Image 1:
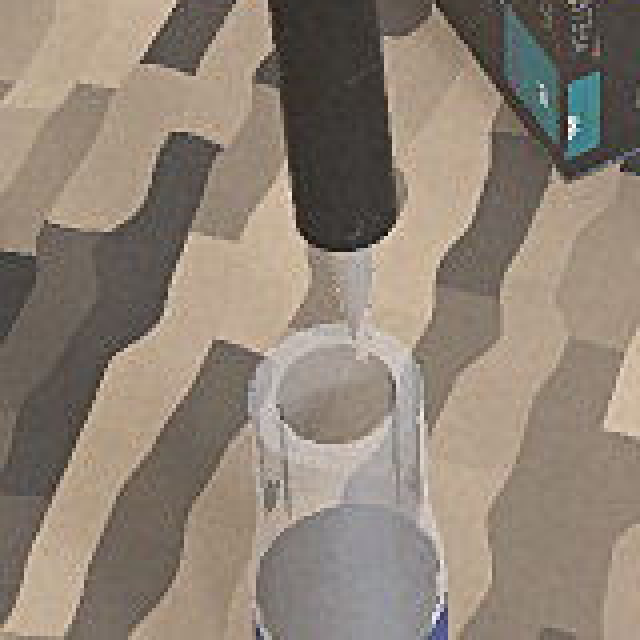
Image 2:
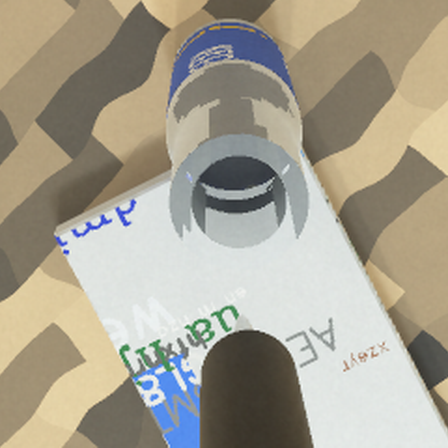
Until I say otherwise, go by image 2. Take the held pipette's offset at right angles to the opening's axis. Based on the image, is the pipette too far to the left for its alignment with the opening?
Yes
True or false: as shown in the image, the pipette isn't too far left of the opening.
False
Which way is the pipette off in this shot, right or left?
It's off to the left.
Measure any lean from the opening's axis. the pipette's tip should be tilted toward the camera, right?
yes
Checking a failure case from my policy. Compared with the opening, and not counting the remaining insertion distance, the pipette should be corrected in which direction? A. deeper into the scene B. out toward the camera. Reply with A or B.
B
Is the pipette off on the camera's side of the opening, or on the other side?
the other side
